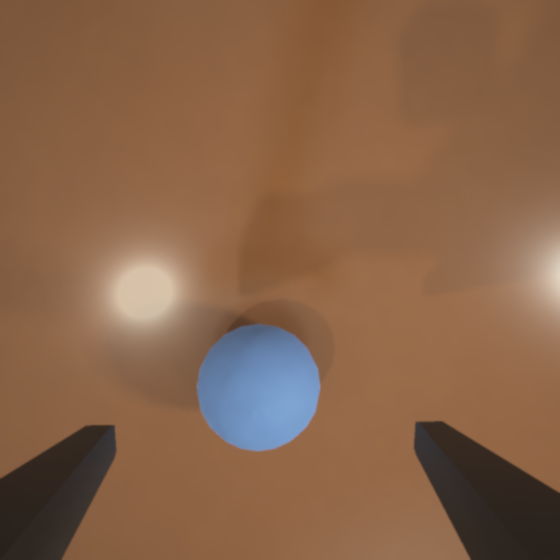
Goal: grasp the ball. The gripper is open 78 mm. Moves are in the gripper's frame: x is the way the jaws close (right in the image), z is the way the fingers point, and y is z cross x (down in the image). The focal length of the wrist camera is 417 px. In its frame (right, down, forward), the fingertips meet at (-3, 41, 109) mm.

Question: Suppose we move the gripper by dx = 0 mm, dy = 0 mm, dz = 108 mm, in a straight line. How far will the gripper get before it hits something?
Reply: About 97 mm

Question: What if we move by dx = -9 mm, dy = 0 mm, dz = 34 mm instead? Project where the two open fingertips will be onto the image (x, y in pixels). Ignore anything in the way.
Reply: (125, 382) and (353, 380)

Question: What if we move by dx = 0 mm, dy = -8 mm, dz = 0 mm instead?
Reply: (113, 409) and (416, 406)
